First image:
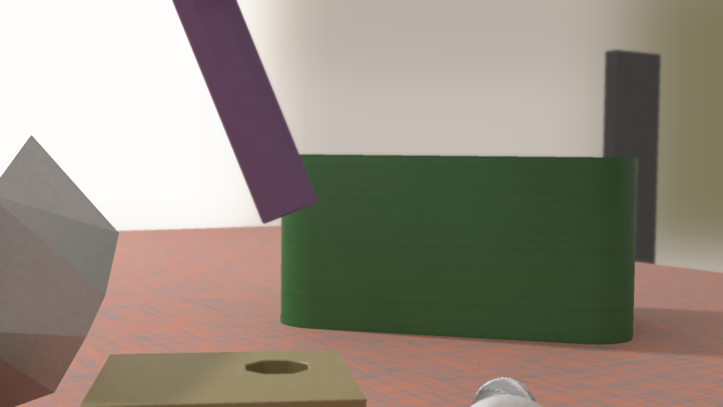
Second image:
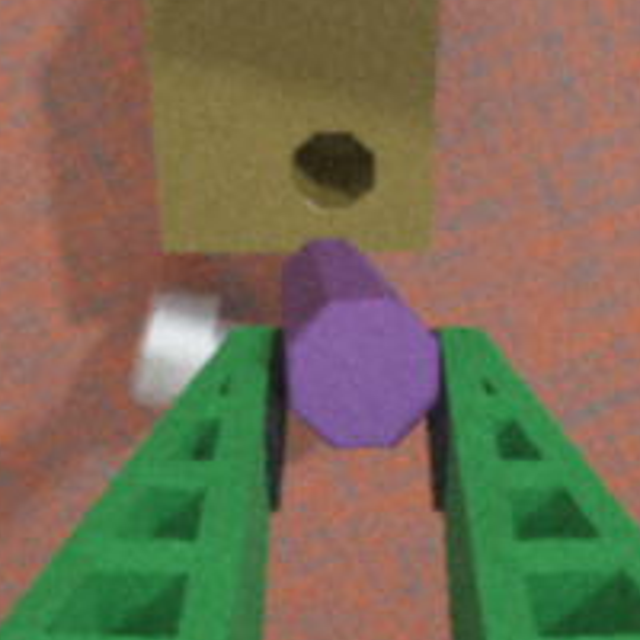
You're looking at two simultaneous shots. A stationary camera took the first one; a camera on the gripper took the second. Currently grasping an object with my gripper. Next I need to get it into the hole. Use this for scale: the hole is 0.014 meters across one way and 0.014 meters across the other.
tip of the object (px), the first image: (290, 213)
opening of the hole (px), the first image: (277, 366)
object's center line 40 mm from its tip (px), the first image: (222, 46)
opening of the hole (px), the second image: (332, 171)
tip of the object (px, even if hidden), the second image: (327, 284)
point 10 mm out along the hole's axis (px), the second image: (331, 195)
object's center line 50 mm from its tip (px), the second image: (350, 344)
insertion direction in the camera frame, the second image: [0.00, -0.51, 0.86]
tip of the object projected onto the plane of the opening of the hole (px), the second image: (332, 185)
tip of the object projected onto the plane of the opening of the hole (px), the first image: (289, 366)

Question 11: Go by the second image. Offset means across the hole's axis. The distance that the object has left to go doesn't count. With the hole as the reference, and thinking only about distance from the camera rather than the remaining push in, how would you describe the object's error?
Further from the camera than the target

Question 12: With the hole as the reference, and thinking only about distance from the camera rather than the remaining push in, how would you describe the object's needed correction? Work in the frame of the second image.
Closer to the camera

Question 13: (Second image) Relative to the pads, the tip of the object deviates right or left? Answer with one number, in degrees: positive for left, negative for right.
4.1

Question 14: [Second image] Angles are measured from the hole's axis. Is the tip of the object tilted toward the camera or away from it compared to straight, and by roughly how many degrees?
Away from the camera, 22.5°

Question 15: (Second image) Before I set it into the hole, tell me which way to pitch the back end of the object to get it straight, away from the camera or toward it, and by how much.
Away from the camera by 22.5°

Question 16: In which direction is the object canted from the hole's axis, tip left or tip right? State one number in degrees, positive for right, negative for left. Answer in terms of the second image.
-3.0

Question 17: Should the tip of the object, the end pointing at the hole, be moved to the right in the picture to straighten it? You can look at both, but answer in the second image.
Yes

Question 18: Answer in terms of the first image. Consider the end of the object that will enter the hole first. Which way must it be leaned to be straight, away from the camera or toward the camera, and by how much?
Away from the camera, 2.8°
